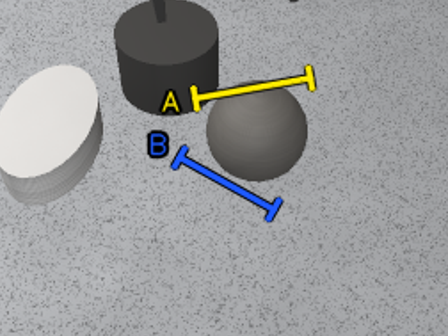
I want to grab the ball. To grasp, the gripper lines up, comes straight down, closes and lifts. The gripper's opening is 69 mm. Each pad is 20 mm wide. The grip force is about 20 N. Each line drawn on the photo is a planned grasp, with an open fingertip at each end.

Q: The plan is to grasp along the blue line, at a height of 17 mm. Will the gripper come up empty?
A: Yes.
